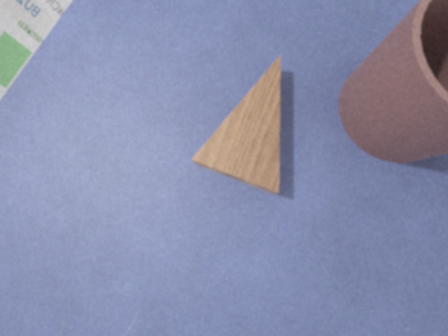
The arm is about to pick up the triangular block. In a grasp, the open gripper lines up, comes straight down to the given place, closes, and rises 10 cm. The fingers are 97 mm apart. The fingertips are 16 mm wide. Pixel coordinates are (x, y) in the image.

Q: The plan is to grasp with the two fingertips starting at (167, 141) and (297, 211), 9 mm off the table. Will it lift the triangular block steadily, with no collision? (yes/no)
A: yes
